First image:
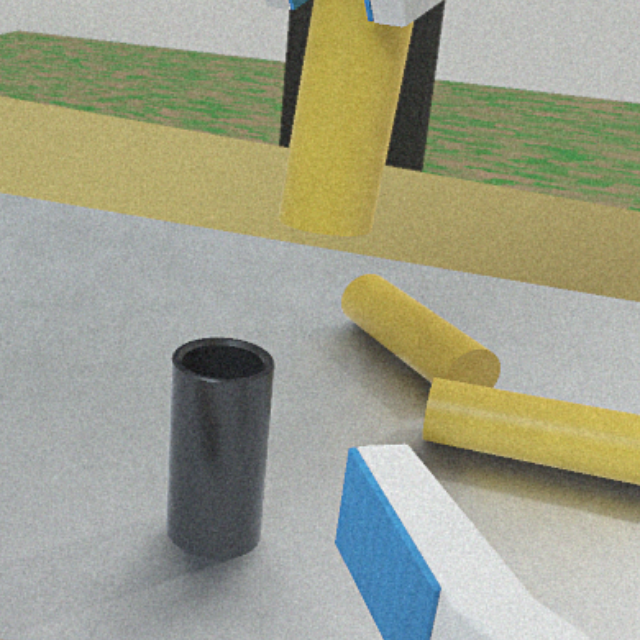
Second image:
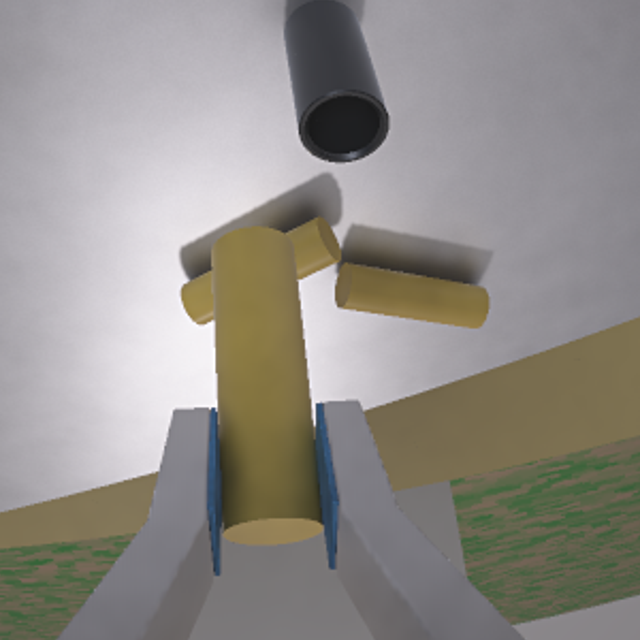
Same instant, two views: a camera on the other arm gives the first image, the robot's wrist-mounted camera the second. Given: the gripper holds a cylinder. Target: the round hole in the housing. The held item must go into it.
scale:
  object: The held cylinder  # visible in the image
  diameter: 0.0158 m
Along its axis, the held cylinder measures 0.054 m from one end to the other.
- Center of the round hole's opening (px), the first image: (222, 358)
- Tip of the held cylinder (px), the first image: (324, 223)
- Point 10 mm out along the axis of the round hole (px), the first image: (225, 314)
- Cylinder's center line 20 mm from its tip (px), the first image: (345, 109)
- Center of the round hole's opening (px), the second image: (344, 128)
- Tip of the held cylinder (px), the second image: (252, 252)
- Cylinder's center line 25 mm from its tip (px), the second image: (261, 368)
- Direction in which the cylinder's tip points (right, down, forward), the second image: [-0.05, -0.84, 0.54]
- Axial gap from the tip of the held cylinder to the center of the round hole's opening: 35.5 mm
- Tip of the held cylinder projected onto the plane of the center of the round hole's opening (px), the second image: (245, 138)
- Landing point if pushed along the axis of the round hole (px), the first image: (306, 400)
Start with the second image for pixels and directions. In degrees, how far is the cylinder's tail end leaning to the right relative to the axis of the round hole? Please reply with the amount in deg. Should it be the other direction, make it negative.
-0.1
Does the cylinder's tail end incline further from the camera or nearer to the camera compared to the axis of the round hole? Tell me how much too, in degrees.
7.6 degrees further
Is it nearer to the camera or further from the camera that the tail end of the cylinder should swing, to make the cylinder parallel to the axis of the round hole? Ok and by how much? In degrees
7.6 degrees nearer
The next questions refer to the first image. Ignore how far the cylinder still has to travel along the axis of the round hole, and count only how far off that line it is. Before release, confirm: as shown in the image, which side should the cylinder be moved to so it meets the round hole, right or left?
Left
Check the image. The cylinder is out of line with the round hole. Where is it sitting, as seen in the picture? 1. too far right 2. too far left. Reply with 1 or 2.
1
